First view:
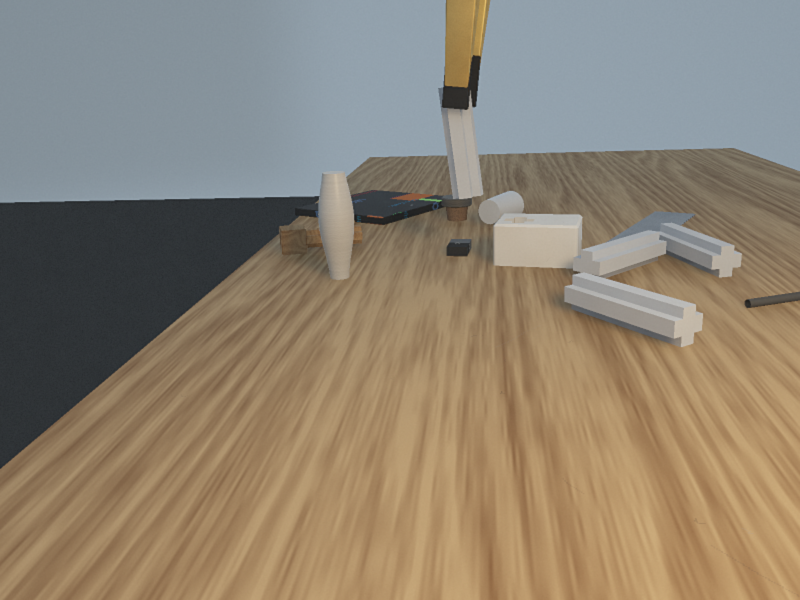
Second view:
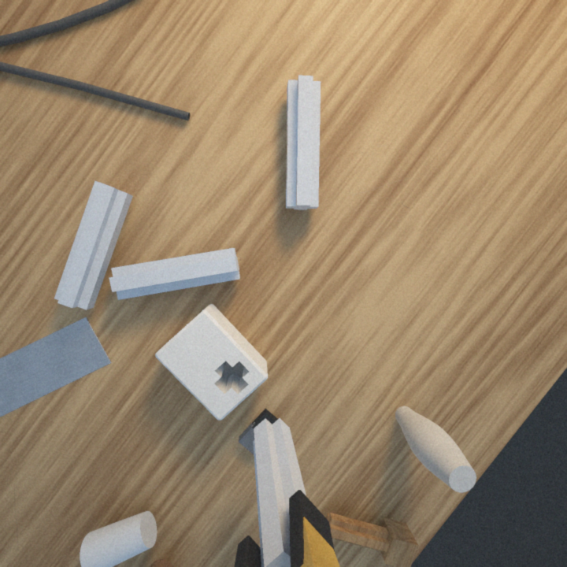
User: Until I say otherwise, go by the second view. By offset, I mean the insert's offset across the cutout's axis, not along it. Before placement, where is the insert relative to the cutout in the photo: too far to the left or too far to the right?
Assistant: It's too far to the right.
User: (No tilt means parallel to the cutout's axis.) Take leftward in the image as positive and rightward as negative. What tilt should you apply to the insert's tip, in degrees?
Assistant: -4°
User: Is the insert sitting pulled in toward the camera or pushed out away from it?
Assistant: Pushed out away from the camera, 30.4 mm.
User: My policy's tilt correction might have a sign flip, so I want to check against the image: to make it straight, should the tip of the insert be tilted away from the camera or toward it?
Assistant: The tip should be tilted away from the camera.
